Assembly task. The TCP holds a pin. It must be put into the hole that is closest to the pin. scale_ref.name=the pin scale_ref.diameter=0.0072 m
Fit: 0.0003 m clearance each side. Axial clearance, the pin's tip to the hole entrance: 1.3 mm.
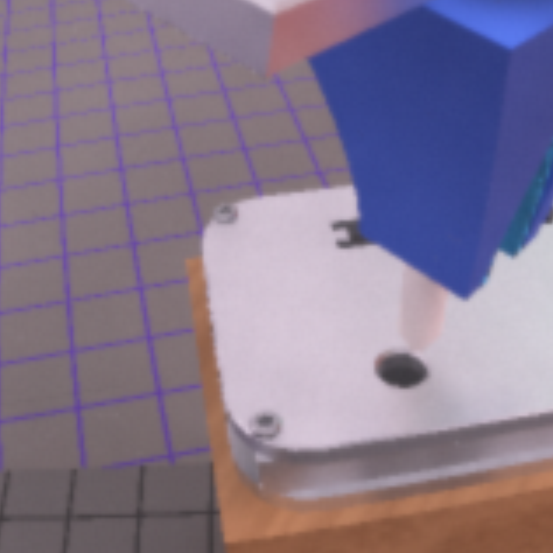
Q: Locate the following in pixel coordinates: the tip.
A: [417, 346]
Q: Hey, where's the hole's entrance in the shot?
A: [402, 367]
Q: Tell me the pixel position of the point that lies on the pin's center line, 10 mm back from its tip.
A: [423, 300]
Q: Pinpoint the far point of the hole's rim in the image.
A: [403, 350]
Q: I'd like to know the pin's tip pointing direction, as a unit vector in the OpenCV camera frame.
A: [-0.04, 0.76, 0.65]
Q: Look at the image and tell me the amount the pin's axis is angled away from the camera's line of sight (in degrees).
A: 46°
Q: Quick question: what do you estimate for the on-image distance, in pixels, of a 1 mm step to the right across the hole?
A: 6.3
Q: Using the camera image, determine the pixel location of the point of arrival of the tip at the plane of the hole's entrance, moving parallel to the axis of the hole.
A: [416, 352]
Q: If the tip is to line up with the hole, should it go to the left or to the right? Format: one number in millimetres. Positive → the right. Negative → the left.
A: -2.1
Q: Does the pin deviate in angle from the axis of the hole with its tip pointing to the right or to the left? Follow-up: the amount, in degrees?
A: left, 3°
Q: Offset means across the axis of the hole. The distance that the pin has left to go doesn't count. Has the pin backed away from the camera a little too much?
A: Yes
